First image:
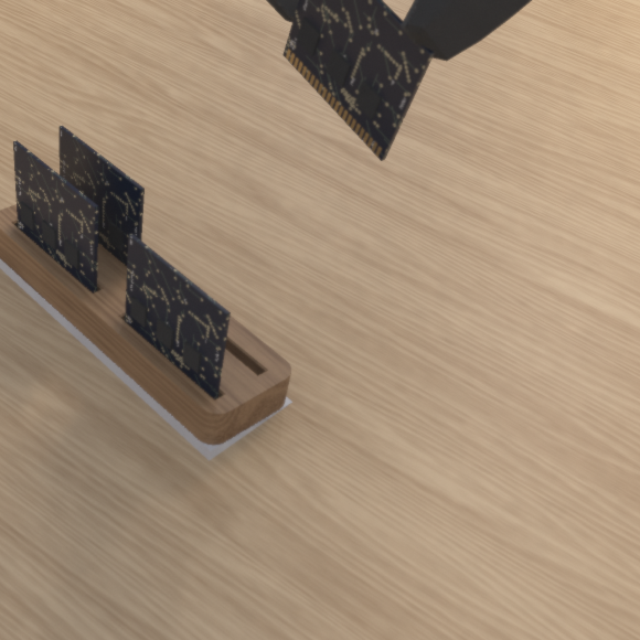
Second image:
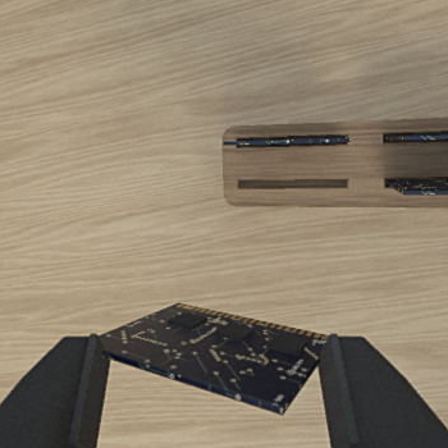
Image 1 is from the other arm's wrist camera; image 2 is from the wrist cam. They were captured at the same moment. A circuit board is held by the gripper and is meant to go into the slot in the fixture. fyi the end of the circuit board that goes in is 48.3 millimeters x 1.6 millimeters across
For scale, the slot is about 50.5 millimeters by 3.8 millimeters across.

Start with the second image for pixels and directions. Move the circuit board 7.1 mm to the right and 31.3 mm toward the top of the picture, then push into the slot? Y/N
No. Tilt the circuit board's back end 14.8 degrees to the right and 6.8 degrees toward the bottom of the picture, pivoting on its leading end. Turn it 2.5 degrees anticlockwise, as seen from its back end. Then make that move, and push it straight in.
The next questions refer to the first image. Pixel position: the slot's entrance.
(213, 331)
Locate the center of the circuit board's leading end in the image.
(332, 106)
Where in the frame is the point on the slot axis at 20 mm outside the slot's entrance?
(219, 287)
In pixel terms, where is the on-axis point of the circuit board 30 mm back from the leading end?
(362, 28)
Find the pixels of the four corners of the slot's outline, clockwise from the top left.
(163, 295), (171, 291), (266, 369), (258, 374)
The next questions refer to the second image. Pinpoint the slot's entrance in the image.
(290, 183)
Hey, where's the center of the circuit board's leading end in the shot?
(249, 320)
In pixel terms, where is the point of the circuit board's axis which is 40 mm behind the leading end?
(170, 372)
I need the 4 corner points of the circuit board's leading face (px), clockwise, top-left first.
(180, 302), (332, 335), (332, 342), (179, 307)
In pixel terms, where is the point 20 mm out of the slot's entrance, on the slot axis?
(288, 188)
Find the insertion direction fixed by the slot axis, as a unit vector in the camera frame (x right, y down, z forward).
[0.23, -0.07, 0.97]
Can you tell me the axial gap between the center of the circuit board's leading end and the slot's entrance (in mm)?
81.9 mm
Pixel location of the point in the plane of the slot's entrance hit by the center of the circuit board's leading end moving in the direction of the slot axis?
(274, 248)
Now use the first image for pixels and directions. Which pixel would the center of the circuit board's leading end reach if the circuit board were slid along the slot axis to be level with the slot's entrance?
(291, 311)
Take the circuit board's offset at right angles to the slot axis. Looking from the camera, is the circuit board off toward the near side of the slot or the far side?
Far side
